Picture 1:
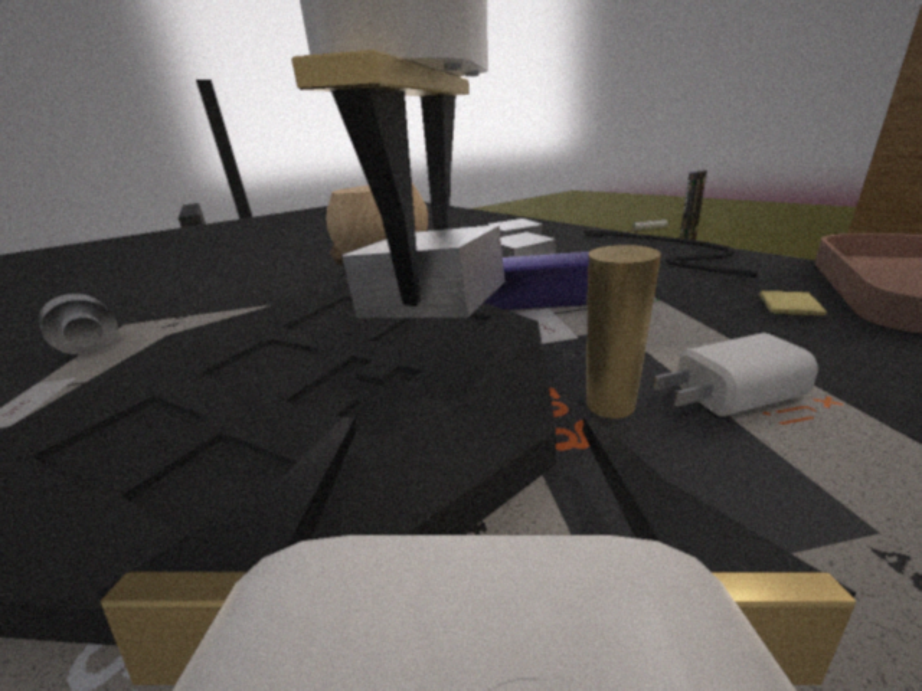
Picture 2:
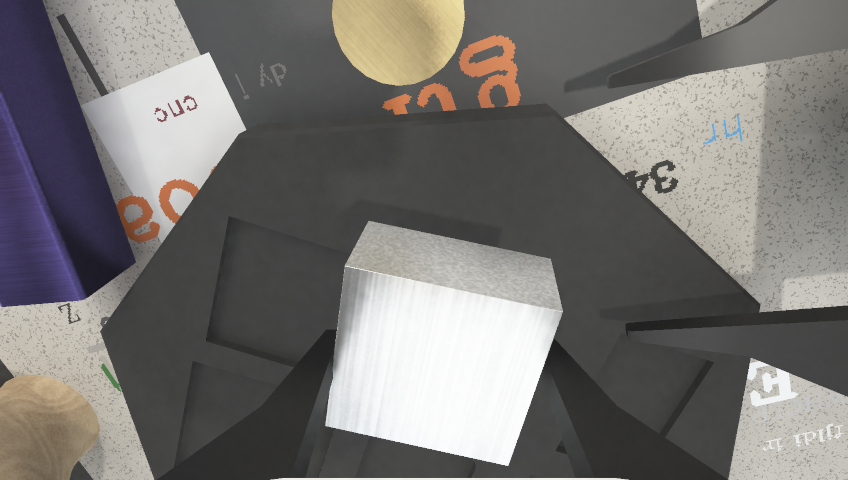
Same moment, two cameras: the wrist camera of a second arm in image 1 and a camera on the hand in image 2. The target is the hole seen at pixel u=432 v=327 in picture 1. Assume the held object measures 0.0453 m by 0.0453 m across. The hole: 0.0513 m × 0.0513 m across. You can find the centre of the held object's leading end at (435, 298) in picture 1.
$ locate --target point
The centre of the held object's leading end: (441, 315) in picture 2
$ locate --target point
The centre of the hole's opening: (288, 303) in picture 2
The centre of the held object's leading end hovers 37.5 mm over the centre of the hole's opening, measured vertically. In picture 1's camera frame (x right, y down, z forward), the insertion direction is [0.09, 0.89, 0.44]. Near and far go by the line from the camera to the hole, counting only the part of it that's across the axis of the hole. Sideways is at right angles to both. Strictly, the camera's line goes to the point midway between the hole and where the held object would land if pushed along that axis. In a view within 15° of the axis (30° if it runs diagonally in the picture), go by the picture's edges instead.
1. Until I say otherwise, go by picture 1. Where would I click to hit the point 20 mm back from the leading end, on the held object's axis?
(427, 248)

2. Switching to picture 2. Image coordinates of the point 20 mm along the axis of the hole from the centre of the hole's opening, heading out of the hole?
(269, 335)

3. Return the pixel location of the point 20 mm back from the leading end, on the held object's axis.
(434, 364)

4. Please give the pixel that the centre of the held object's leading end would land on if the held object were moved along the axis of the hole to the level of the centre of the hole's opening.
(444, 257)

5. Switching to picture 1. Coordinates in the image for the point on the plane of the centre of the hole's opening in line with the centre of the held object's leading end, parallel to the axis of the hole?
(445, 377)

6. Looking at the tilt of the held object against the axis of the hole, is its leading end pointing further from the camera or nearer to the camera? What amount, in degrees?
nearer, 4.0°

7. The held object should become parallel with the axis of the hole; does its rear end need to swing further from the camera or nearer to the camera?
nearer

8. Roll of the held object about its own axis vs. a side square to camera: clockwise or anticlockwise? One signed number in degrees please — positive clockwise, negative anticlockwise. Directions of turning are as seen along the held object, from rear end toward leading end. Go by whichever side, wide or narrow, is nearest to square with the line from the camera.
27.0

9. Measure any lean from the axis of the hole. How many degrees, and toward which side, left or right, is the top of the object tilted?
2.1 degrees, left

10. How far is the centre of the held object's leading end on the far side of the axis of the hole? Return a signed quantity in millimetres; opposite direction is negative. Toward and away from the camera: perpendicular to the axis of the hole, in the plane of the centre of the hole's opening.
-58

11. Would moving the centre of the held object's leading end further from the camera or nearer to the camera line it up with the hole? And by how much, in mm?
further, 58 mm

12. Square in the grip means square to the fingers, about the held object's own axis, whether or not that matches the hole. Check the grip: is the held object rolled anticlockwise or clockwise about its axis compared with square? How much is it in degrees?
clockwise, 10.1°

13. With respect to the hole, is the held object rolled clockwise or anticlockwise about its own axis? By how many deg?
anticlockwise, 7.6°
